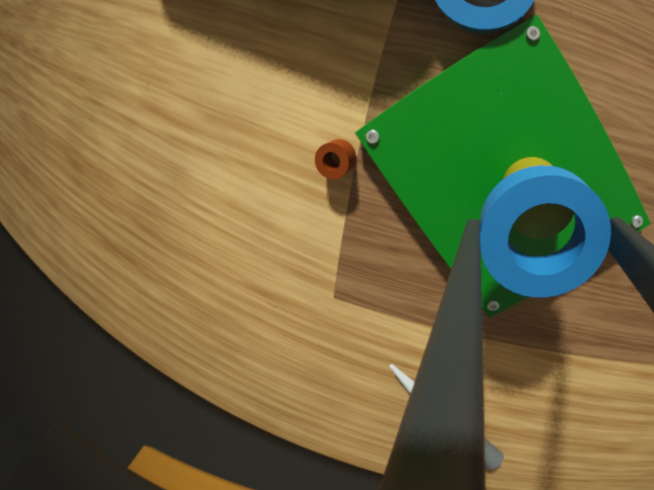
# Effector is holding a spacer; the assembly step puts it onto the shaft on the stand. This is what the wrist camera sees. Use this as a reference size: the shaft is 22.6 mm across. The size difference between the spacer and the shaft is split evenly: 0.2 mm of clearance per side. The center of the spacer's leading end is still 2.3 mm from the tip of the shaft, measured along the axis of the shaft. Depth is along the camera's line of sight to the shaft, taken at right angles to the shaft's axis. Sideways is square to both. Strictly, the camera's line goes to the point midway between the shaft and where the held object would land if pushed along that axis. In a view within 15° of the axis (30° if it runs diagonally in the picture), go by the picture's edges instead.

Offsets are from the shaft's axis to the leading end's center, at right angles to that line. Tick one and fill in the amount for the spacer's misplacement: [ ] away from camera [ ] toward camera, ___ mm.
Away from camera, 4.5 mm
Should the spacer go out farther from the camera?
No
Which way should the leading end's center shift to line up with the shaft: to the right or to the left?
right
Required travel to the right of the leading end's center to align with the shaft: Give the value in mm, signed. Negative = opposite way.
2.9
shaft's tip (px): (541, 206)
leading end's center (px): (540, 224)
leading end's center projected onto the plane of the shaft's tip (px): (539, 222)
